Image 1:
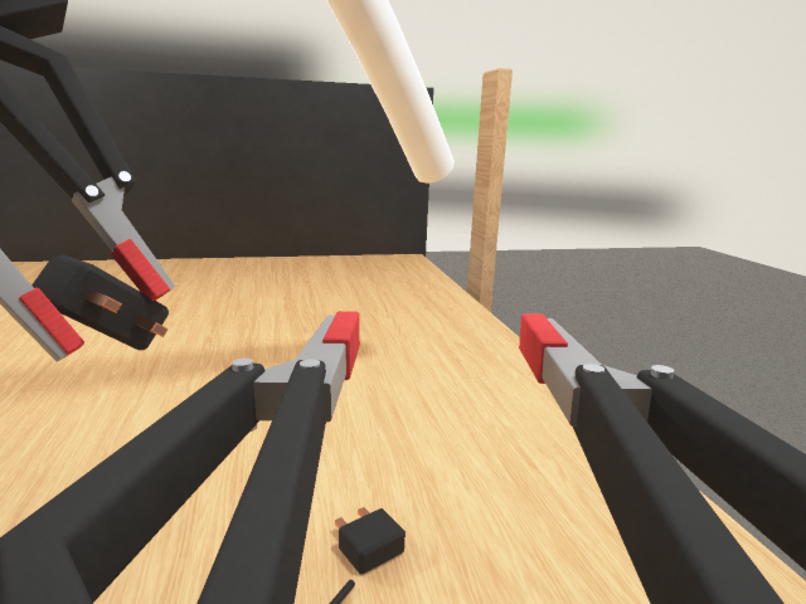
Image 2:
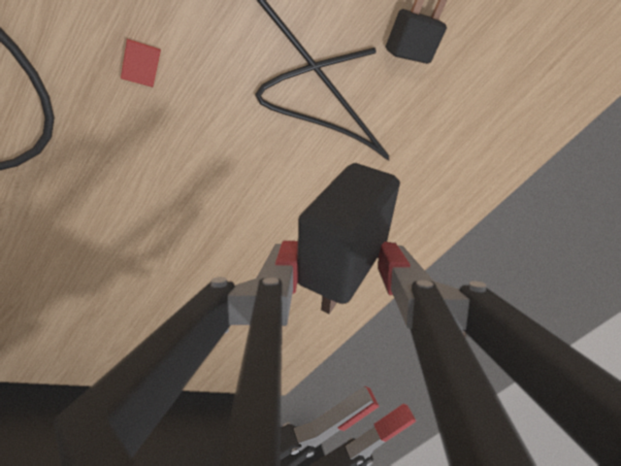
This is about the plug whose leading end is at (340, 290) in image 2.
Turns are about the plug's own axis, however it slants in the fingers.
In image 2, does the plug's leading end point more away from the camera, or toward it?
Away
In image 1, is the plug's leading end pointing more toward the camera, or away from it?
Toward
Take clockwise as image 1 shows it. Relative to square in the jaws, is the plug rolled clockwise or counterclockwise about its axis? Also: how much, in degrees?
Counterclockwise, 28°
